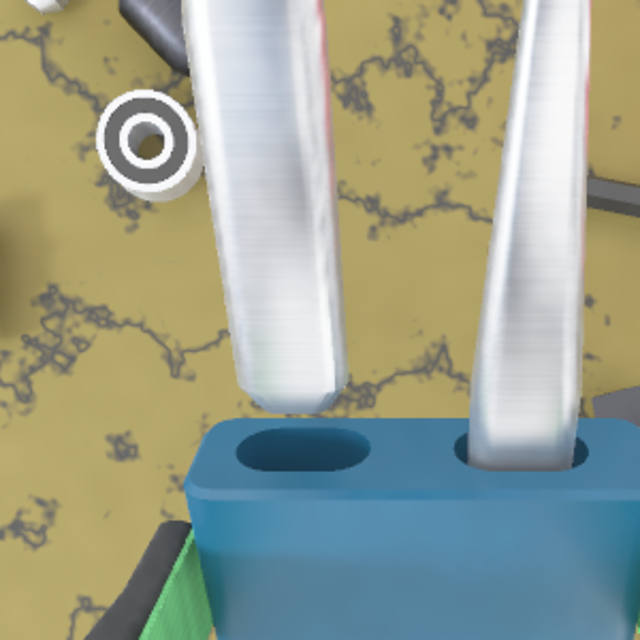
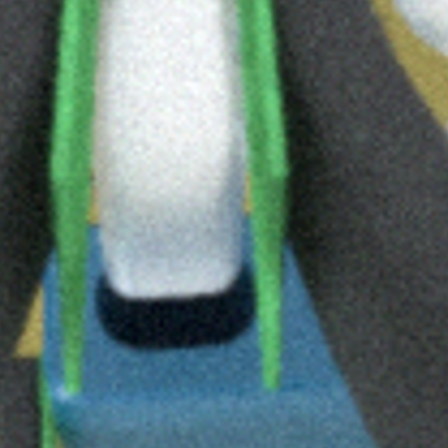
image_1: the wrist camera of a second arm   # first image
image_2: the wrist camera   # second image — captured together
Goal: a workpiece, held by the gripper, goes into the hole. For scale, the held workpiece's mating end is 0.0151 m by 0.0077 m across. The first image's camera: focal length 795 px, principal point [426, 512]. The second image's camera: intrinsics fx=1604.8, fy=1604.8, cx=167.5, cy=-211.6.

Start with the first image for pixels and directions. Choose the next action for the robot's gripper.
It's lined up and straight, so slide it straight in.
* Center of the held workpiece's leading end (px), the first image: [296, 406]
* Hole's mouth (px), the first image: [303, 448]
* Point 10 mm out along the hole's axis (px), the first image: [297, 385]
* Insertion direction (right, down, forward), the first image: [0.00, 0.81, 0.59]
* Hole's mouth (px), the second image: [177, 297]
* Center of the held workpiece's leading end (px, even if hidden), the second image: [172, 273]
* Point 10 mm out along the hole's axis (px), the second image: [176, 266]
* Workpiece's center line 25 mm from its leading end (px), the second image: [171, 184]
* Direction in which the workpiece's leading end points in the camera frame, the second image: [0.01, 0.60, 0.80]
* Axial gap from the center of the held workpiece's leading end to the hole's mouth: 6.7 mm
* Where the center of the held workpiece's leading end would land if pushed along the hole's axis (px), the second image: [173, 294]
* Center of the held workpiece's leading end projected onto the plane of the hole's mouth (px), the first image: [300, 447]
